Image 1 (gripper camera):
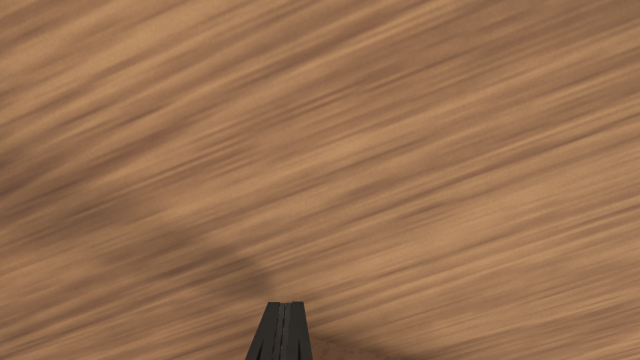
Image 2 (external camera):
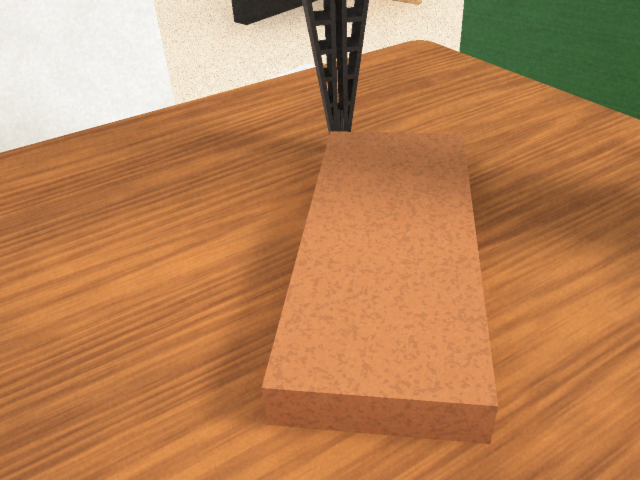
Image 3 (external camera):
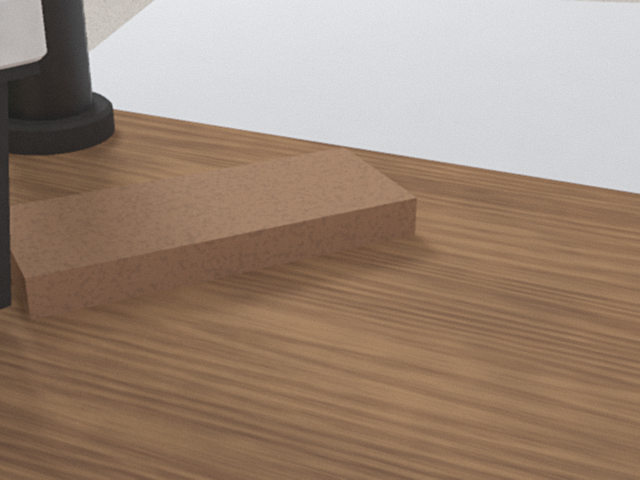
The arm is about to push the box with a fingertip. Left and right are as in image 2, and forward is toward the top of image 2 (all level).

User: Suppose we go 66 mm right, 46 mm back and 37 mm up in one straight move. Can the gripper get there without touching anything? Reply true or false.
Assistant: false
